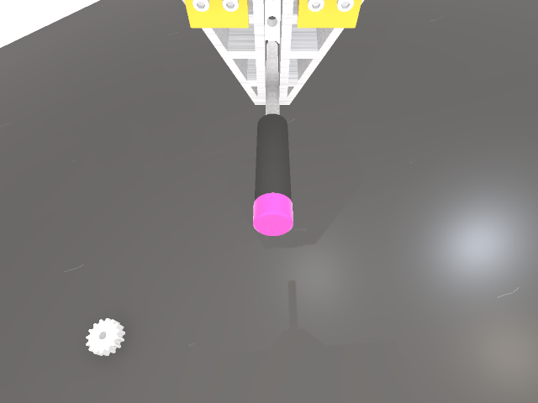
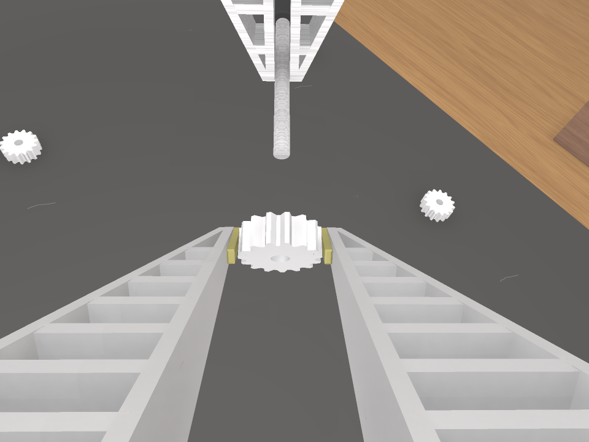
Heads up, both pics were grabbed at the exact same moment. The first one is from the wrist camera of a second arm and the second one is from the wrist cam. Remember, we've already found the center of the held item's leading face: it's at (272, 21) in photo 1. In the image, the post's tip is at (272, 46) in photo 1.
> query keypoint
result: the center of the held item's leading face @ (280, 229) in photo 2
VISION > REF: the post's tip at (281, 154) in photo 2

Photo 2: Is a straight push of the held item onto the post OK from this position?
Yes. It's lined up and straight, so slide it straight on.
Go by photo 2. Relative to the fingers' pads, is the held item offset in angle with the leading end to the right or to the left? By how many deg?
0.1° right
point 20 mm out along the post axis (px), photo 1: (272, 27)
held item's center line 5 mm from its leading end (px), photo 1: (272, 17)
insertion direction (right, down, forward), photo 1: [0.00, 0.76, -0.65]
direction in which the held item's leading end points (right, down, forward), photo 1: [0.00, 0.76, -0.65]
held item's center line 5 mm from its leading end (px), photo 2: (280, 245)
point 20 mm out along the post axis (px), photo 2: (281, 210)
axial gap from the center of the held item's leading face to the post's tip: 26.5 mm
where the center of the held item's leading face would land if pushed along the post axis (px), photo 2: (281, 154)
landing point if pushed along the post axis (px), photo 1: (272, 46)
